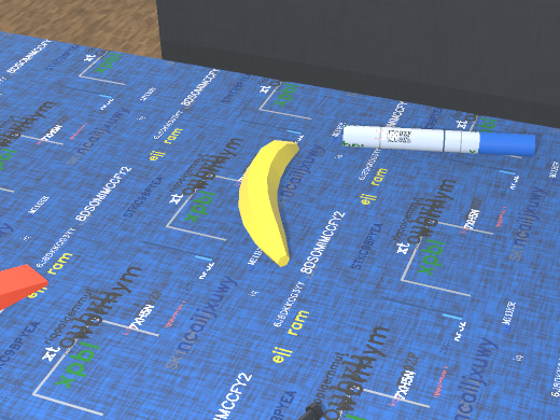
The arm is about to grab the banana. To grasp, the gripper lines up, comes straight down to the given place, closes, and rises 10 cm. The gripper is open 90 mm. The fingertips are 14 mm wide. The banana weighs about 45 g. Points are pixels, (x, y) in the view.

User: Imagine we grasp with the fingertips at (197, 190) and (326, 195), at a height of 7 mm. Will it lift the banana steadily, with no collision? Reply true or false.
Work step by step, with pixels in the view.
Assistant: Way in: clear.
The fingers overlap it by 16 mm from their tips.
Width at the pads: 26 mm
Once gripped, the pads press on it head-on.
Weight: about 45 g
Center of mass: (265, 191), 5 mm horizontally from the middle of where it's gripped
The pads can hold that.
Answer: true
